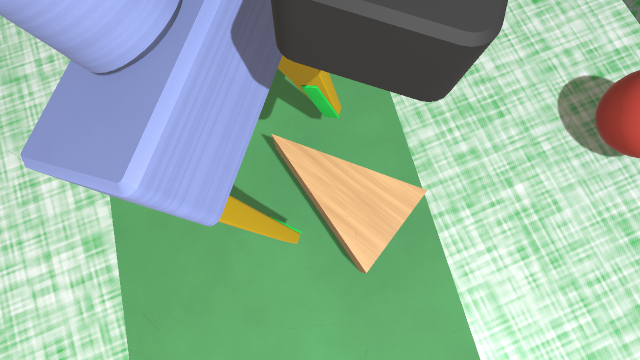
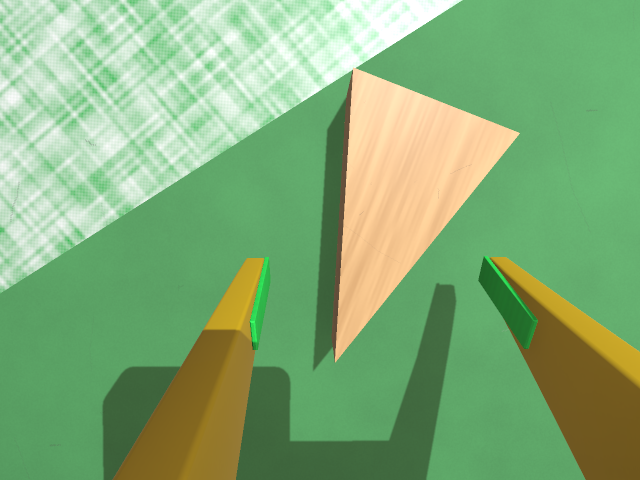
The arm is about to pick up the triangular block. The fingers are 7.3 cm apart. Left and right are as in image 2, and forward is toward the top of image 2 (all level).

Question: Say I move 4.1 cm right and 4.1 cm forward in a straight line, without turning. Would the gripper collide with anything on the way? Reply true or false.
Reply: true
